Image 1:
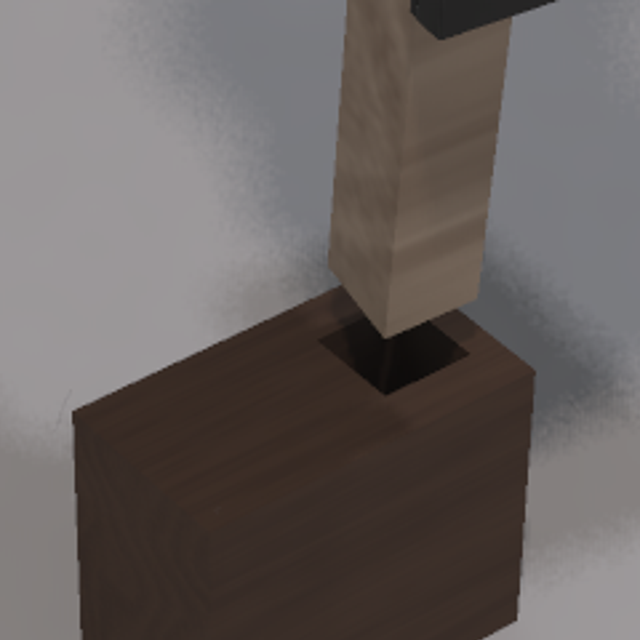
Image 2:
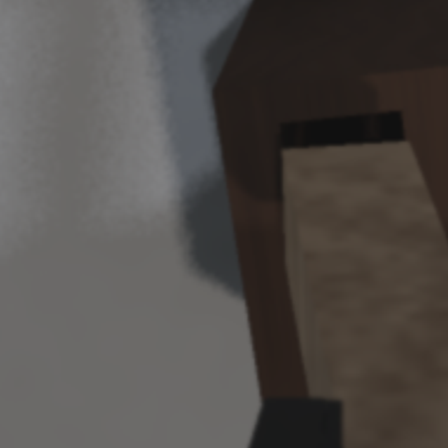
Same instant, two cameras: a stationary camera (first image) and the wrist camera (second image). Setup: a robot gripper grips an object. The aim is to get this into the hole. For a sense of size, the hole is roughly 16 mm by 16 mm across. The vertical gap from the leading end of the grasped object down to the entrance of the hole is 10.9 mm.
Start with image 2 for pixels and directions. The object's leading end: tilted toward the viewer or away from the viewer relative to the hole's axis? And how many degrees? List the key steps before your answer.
Leading end at (345, 199)
50 mm back along its center line: (406, 419)
If it were straight, that would be at (315, 391)
The difference has a component of 18.6 px away from the viewer
At about 9.35 px/mm, that's 18.6 / 9.35 = 2.0 mm
Its tail end leans asin(2.0 / 50) = 2° that way, so its leading end points toward the viewer
=> 2° toward
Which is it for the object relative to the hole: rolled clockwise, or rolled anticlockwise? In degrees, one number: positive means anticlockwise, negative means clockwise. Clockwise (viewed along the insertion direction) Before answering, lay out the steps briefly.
Across its leading end, its midline runs from (291, 203) to (399, 195)
Matched to the hole, that would run from (292, 208) to (399, 190)
So it's rolled about 6° clockwise
=> -6
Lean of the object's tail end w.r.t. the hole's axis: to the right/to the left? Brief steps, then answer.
Leading end at (345, 199)
50 mm back along its center line: (406, 419)
If it were straight, that would be at (315, 391)
The difference has a component of 94.9 px to the right
At about 10.38 px/mm, that's 94.9 / 10.38 = 9.1 mm
Its tail end leans asin(9.1 / 50) = 10° that way, so its leading end points to the left
=> right
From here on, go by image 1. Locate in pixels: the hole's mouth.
(393, 347)
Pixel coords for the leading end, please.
(401, 287)
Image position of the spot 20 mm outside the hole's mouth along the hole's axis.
(398, 236)
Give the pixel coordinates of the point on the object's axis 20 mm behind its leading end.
(411, 191)
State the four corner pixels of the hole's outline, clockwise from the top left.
(316, 340), (401, 299), (471, 354), (385, 396)
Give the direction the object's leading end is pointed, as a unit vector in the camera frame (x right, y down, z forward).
[-0.08, 0.55, 0.83]
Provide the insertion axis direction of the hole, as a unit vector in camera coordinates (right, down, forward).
[-0.05, 0.70, 0.71]
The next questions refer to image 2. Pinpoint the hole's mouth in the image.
(348, 174)
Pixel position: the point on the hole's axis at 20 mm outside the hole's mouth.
(338, 233)
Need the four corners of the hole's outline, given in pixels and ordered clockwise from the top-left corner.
(279, 123), (401, 110), (415, 224), (296, 236)
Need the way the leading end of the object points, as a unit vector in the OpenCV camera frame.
[-0.17, -0.34, 0.92]
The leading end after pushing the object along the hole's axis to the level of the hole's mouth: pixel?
(350, 169)
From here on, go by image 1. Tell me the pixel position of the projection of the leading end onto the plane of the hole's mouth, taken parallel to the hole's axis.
(399, 347)
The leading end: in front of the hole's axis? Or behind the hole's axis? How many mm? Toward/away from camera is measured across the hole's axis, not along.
0.1 mm behind
